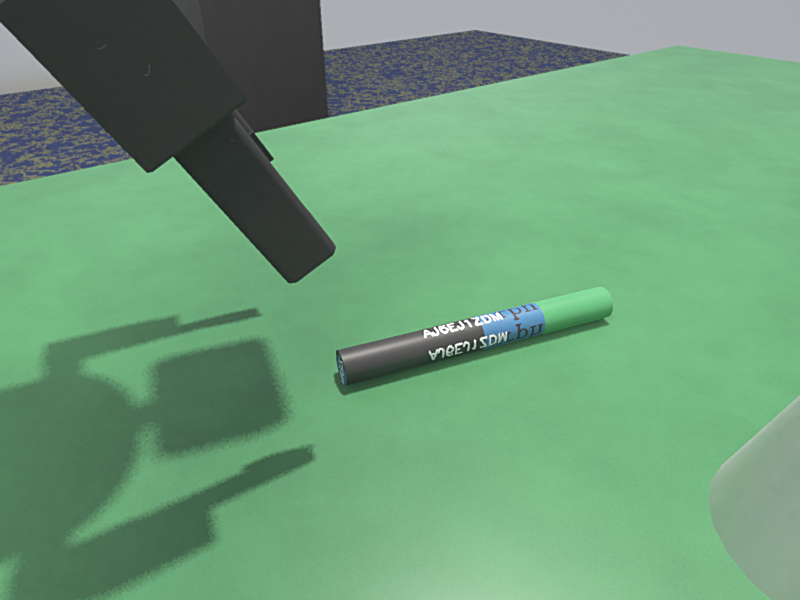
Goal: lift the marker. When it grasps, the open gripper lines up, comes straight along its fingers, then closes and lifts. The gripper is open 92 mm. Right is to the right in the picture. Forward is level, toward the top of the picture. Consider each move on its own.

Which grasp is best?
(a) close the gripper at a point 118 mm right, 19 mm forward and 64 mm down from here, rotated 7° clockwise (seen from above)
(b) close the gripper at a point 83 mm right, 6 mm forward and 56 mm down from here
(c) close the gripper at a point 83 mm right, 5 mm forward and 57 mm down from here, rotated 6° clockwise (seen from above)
(a)

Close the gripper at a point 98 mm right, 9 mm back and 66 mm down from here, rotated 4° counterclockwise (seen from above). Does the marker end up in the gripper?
Yes

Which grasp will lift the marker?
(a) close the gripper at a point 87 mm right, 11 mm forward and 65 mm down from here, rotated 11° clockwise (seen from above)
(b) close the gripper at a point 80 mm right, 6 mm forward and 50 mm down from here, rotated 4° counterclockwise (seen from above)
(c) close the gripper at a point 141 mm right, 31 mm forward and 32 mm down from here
(a)
